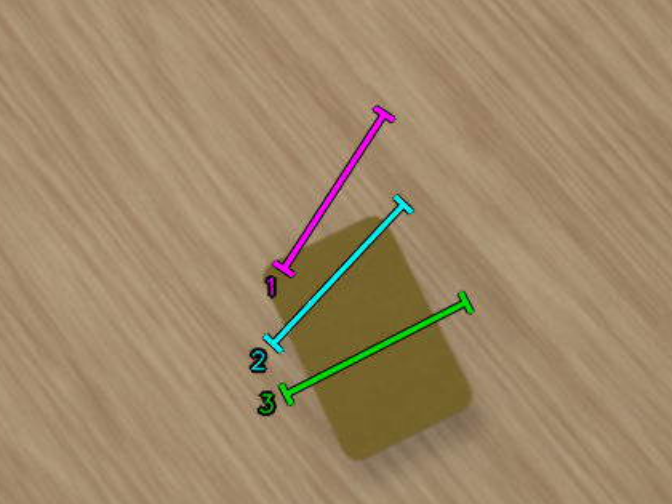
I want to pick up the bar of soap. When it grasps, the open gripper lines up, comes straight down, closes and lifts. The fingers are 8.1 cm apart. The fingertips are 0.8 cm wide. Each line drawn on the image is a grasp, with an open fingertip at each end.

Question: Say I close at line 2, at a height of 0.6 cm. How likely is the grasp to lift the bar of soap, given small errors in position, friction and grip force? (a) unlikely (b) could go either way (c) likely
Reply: c
